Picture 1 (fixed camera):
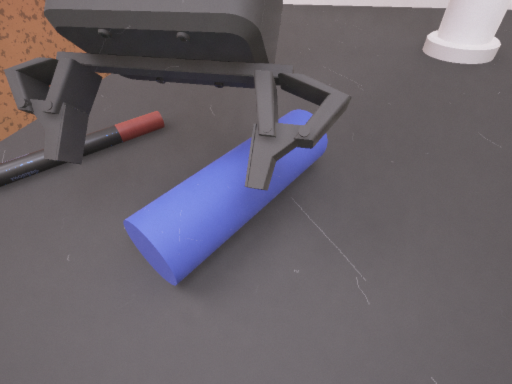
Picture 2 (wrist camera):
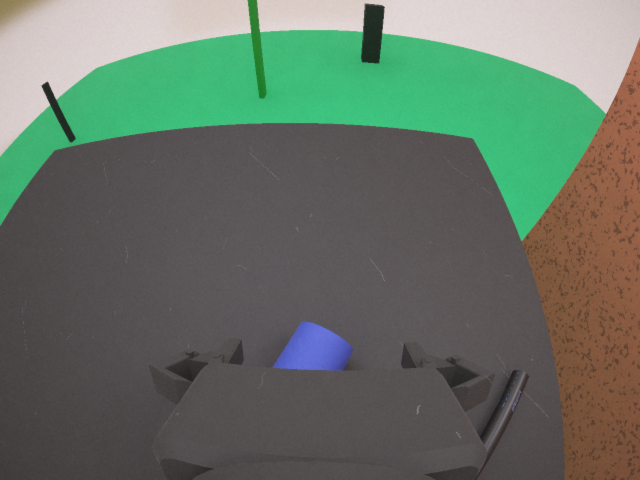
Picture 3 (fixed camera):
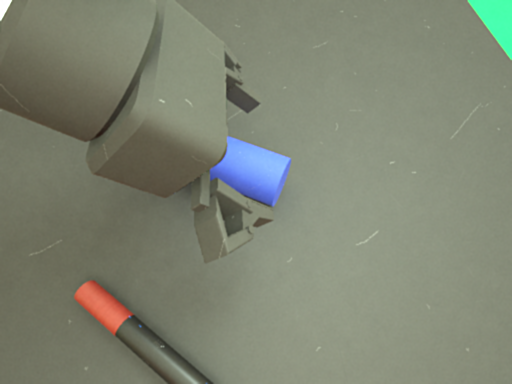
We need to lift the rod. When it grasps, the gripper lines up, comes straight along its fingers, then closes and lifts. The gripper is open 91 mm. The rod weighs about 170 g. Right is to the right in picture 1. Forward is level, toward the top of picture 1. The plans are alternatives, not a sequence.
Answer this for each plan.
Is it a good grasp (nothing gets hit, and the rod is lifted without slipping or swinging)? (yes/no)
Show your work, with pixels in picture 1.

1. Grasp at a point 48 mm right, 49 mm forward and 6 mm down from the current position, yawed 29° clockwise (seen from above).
Open fingertips: (206, 106) and (320, 157)
Their height above the table: 51 mm
Way in: clear.
Between the pads: nothing. They close 6 mm short of it.
Answer: no

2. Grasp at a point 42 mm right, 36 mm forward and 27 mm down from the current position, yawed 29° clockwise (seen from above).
Open fingertips: (200, 143) and (307, 204)
Their height above the table: 29 mm
Way in: clear.
The fingers overlap it by 24 mm from their tips.
Width at the pads: 40 mm
Once gripped, the pads press on it about 15° from head-on.
Weight: about 170 g
Center of mass: (242, 182)
The pads can hold that.
Answer: yes
